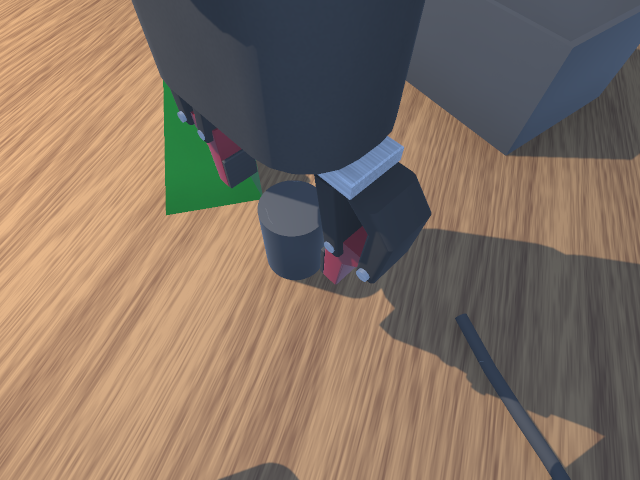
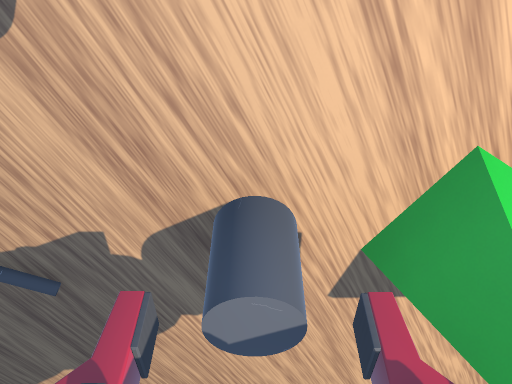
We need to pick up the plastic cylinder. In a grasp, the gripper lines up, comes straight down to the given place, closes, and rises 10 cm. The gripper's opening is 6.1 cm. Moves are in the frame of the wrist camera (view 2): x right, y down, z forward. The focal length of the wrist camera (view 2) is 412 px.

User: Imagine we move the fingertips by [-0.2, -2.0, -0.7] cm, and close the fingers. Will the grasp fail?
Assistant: Yes.

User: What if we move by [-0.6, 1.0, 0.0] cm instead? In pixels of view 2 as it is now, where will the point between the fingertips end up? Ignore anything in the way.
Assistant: [237, 341]

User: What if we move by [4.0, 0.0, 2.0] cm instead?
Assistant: [368, 292]

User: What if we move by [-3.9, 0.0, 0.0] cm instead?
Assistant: [128, 308]

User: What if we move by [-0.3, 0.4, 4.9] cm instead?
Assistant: [249, 285]

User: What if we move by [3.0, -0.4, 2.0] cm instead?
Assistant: [341, 280]

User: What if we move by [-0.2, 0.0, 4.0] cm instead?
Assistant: [252, 280]
